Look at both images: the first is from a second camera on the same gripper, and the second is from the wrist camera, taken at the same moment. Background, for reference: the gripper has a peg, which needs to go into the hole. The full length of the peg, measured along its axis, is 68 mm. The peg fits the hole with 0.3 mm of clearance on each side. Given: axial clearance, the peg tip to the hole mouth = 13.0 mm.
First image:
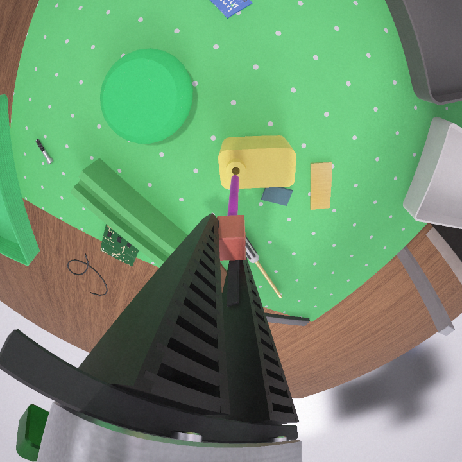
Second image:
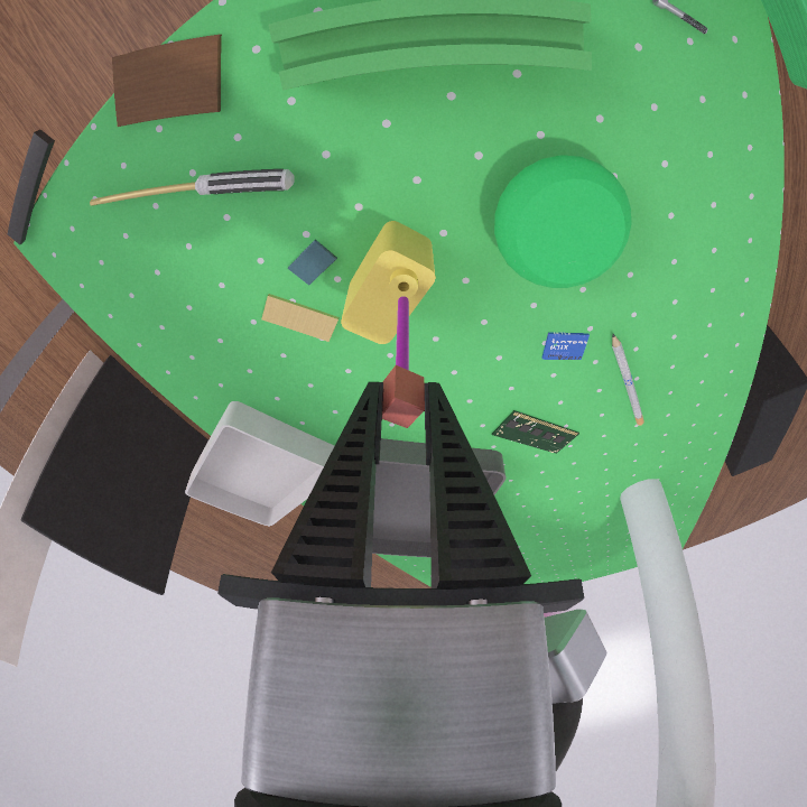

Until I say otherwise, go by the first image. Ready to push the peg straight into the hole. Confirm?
Yes. It's lined up and straight, so guide it straight in.
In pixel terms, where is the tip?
[235, 178]
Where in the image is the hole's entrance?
[235, 170]
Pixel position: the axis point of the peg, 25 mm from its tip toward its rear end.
[233, 196]
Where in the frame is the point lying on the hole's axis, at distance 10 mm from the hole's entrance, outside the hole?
[235, 176]
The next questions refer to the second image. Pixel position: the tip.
[403, 300]
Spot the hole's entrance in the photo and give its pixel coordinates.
[403, 286]
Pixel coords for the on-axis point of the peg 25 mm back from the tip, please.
[402, 334]
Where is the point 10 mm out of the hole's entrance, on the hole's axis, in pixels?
[403, 297]
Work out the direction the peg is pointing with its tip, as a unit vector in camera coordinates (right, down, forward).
[0.01, -0.75, 0.66]
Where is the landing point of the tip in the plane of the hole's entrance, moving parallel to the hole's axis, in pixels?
[403, 286]
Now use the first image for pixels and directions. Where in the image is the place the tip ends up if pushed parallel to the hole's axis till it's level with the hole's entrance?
[235, 171]
